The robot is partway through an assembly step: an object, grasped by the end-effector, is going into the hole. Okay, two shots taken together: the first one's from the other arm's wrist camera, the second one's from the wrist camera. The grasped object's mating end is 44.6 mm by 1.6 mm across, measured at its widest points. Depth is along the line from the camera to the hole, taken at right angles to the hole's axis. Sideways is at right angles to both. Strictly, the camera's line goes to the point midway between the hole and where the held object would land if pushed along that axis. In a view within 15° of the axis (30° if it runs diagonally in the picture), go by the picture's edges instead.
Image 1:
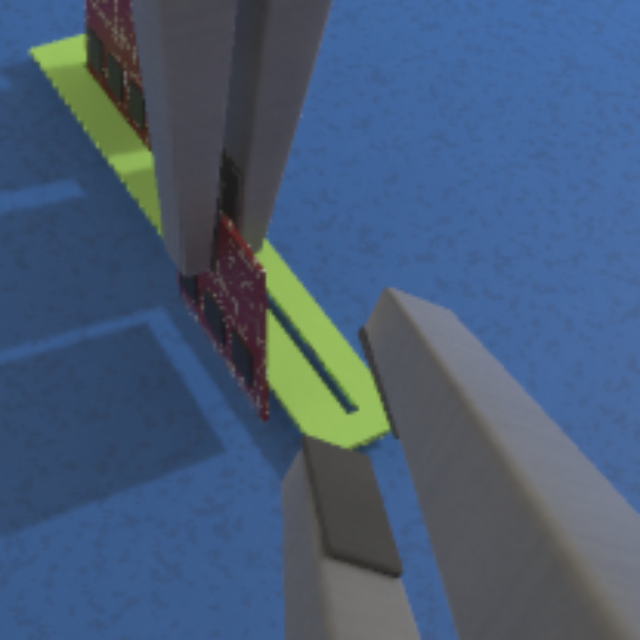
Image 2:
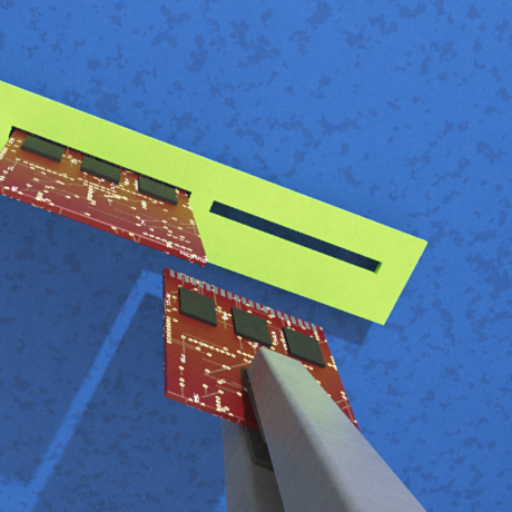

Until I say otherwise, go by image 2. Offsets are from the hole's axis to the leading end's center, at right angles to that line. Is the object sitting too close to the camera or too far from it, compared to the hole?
Too far
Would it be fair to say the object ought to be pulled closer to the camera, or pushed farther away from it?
pulled
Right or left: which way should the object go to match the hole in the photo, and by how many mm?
Right, 19.1 mm
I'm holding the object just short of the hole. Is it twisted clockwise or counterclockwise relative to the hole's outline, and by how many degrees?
Clockwise, 2 degrees.
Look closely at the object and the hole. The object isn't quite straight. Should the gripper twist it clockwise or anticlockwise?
anticlockwise
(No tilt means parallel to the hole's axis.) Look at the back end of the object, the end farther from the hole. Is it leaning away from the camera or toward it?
Away
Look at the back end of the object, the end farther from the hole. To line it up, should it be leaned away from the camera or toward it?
Toward it
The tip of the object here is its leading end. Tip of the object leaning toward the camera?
Yes
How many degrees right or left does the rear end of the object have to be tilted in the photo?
5° right.
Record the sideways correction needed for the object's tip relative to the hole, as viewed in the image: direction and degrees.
Left, 5°
